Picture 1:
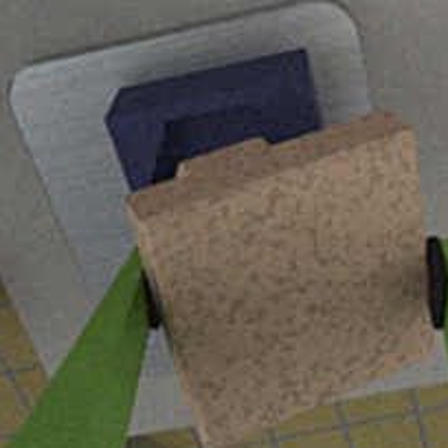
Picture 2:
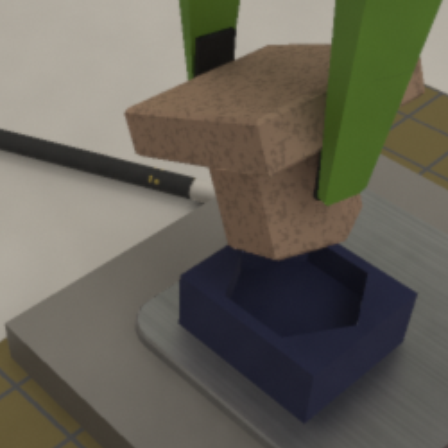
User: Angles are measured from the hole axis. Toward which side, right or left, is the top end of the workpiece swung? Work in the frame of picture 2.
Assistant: left
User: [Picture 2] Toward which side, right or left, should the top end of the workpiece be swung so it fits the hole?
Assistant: right
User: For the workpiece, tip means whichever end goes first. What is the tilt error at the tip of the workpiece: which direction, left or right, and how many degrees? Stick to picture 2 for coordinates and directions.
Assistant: Right, 19°
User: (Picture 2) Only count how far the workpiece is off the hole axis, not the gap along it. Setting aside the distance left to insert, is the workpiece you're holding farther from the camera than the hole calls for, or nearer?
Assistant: Farther
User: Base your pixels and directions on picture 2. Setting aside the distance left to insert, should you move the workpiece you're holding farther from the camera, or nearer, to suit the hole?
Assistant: Nearer
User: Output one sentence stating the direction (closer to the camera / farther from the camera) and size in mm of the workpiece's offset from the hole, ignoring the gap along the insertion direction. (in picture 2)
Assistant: The workpiece is 1.0 mm farther from the camera.
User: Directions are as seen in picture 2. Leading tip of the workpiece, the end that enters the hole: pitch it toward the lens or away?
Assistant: Away
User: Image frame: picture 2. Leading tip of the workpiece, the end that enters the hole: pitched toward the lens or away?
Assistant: Toward the lens
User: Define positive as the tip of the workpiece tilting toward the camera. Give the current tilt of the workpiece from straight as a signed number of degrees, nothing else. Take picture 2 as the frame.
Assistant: 15
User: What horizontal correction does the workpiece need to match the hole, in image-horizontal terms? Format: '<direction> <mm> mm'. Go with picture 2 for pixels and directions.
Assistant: right 2.5 mm
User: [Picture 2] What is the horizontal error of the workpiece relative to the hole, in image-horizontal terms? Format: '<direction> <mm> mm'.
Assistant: left 2.5 mm
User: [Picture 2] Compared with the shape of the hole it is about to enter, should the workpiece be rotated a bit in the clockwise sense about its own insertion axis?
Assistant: No
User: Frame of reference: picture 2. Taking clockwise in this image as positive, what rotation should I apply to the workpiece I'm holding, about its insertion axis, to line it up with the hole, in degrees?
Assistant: -3°
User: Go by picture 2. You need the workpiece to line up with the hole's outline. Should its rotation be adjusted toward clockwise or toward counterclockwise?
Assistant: It should be adjusted toward counterclockwise.
